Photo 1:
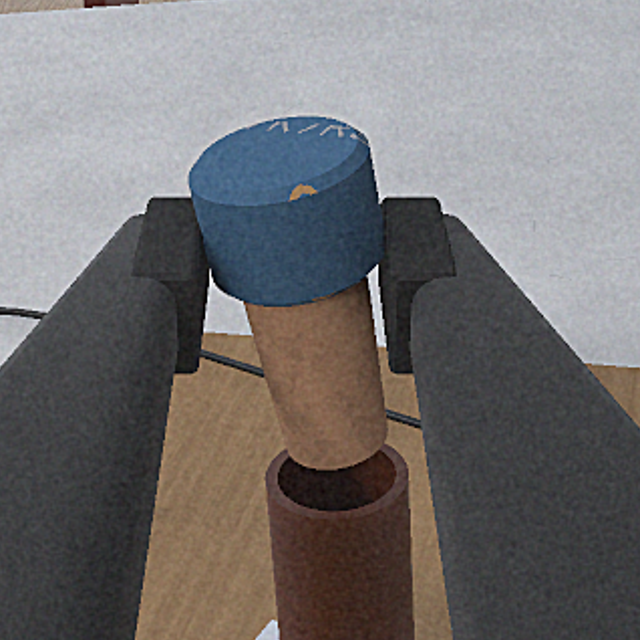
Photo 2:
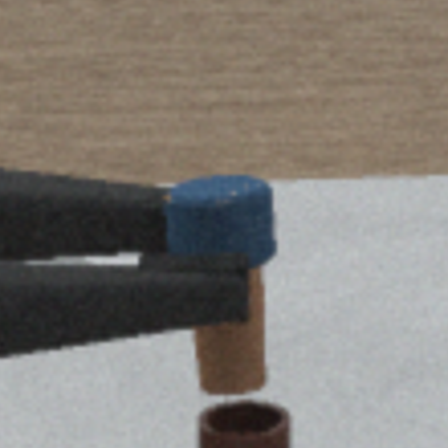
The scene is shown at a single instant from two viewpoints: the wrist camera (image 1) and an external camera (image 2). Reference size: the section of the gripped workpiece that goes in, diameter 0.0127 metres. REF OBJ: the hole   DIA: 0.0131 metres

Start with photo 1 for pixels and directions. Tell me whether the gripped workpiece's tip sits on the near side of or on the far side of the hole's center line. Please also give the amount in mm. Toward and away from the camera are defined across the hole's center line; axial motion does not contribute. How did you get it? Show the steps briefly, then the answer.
Photo 1: tip at (336, 436), hole at (336, 474)
Photo 2: tip at (233, 386), hole at (243, 418)
Let g be the gap along the axis, d the offset away from photo 1's camera, and s the offset to the right in photo 1
s ≈ 0.3 mm
In photo 1 it looks 4.0 mm out along the axis: 0.81 g + 0.58 d = 4.0
In photo 2 it looks -1.6 mm across the axis (right is positive): 1.0 d - 0.02 s = -1.6
Solving: g = 6.1 mm, d = -1.6 mm
=> Near side, 1.6 mm
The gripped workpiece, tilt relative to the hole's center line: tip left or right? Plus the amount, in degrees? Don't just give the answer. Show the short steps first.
Tip at (336, 436)
30 mm back along its center line: (284, 187)
If it were straight, that would be at (320, 177)
The difference has a component of 37.3 px left
At about 10.27 px/mm, that's 37.3 / 10.27 = 3.6 mm
Its top leans asin(3.6 / 30) = 7° that way, so its tip points right
=> Right, 7°
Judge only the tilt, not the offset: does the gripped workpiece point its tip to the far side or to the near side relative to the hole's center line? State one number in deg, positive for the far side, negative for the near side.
3
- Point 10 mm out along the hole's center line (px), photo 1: (331, 396)
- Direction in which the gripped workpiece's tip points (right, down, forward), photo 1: [0.18, 0.88, 0.44]
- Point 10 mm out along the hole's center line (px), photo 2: (242, 363)
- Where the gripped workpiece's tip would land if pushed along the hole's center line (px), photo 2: (234, 419)
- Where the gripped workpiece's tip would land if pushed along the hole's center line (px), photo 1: (339, 483)
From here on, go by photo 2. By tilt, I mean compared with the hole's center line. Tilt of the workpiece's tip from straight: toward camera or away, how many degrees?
Toward, 7°
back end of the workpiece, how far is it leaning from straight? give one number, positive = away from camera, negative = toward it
+7°
